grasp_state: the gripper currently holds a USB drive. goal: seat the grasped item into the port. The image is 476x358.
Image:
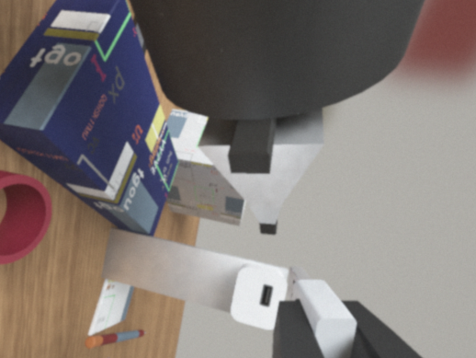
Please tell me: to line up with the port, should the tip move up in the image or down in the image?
Down
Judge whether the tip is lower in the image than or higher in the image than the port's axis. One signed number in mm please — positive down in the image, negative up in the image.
-29.1
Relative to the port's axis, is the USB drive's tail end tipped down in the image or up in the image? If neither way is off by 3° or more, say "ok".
Down
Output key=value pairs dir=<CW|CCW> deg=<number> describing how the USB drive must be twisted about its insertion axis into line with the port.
dir=CW deg=10
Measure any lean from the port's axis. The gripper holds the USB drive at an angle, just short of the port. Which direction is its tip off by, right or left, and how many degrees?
Left, 9 degrees
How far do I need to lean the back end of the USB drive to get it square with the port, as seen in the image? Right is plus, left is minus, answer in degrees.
-9°
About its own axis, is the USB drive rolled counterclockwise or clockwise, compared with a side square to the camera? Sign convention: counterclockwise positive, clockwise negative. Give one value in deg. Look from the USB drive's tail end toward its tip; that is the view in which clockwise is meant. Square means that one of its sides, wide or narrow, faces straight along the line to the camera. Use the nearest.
-33
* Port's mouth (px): (266, 295)
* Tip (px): (294, 280)
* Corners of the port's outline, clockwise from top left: (264, 285), (272, 287), (268, 305), (260, 303)
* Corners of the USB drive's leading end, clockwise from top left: (289, 266), (301, 266), (298, 294), (286, 294)
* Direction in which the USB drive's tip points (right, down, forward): [0.00, -0.26, 0.96]
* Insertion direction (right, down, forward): [0.16, 0.01, 0.99]
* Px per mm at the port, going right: 1.6
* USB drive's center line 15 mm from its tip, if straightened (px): (303, 293)
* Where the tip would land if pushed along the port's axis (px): (274, 250)
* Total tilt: 19°
